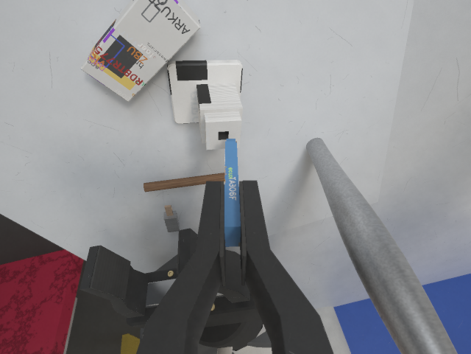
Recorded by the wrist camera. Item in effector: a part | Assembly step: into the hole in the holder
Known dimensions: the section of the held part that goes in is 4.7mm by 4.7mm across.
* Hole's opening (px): (223, 135)
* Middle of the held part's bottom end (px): (230, 142)
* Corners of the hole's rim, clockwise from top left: (218, 131), (228, 131), (228, 139), (218, 139)
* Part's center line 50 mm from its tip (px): (232, 223)
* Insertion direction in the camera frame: [-0.18, -0.72, 0.66]
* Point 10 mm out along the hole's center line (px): (226, 148)
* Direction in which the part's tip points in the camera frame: [-0.04, -0.72, 0.69]
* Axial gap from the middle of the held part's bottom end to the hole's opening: 5.3 mm
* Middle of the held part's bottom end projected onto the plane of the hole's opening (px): (229, 135)
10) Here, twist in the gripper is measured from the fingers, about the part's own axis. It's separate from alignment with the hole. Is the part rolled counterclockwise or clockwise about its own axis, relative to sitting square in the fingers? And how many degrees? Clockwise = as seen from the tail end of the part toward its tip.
Hard to tell from this view: probably between 13° clockwise and 21° counterclockwise. A closer look or another angle would help.
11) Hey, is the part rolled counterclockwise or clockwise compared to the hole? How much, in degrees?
Unclear from this view: somewhere between 13° clockwise and 21° counterclockwise. I'd look again from closer, or from another side.
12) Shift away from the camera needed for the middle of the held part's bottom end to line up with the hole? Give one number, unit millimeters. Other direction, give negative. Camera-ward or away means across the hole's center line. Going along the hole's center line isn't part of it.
-0.9
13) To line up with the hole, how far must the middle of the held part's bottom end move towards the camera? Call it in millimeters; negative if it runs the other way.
0.9
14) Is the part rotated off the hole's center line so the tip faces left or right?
Right
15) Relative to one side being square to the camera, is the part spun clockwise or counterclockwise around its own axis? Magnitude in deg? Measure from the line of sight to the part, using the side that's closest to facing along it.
Can't tell exactly from this view: somewhere between 8° clockwise and 26° counterclockwise. A closer look or another angle would help.
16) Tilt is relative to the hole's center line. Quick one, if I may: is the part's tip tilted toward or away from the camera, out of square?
Away
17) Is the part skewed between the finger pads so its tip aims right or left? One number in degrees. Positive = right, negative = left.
0
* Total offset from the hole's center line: 3.2 mm
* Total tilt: 8°
